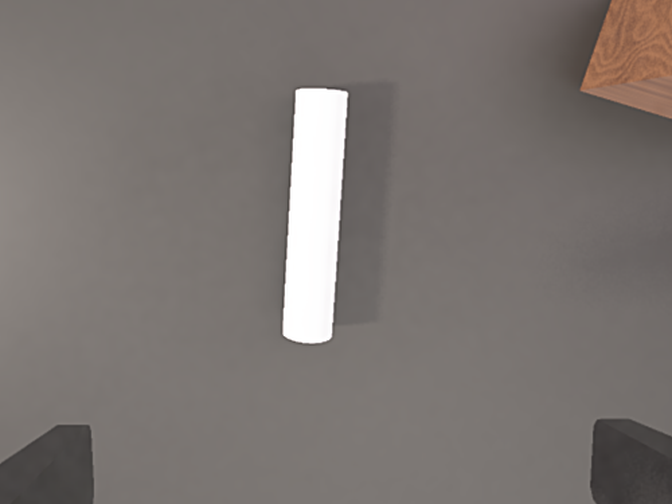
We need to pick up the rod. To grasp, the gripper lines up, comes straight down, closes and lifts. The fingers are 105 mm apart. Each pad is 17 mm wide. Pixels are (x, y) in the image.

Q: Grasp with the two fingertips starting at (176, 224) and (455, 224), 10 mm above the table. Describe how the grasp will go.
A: It's held firmly, and lifts cleanly.
